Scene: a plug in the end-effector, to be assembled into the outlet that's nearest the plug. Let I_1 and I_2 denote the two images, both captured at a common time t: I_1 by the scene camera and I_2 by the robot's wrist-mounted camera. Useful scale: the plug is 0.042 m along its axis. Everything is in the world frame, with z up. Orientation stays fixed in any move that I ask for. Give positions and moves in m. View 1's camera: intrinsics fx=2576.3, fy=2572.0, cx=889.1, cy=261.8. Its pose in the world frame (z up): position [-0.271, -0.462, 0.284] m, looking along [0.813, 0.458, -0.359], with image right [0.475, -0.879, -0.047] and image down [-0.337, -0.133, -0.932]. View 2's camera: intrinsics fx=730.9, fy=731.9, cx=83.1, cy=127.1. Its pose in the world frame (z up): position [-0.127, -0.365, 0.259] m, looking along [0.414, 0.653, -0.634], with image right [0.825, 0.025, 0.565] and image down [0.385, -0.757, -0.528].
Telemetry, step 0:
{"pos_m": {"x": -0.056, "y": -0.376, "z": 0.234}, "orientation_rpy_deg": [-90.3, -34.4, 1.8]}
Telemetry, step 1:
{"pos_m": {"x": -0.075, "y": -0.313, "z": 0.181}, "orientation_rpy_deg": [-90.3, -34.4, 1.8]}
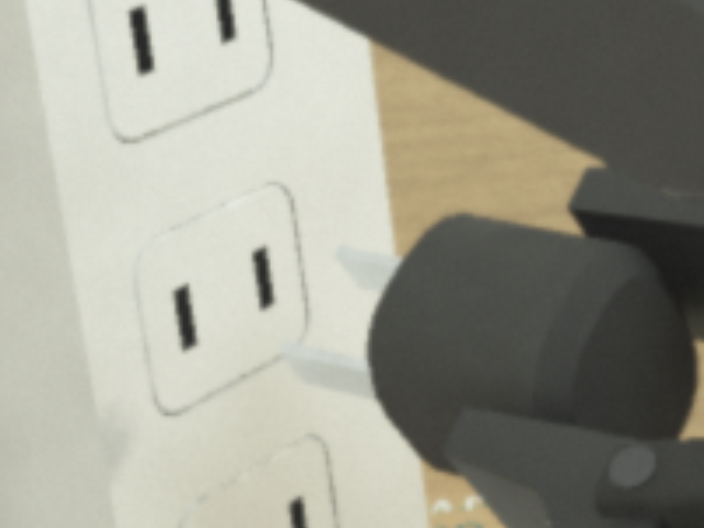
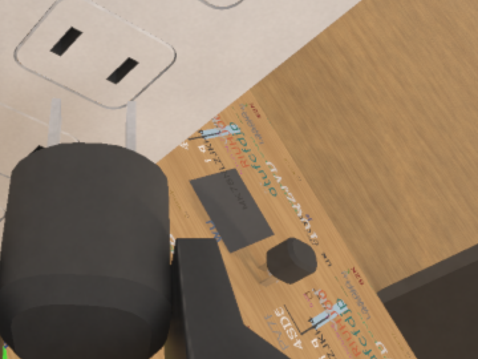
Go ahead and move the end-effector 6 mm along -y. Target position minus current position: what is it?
{"x": 0.000, "y": -0.006, "z": 0.000}
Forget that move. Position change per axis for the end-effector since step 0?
{"x": -0.019, "y": 0.063, "z": -0.053}
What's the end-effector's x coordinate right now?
-0.075 m
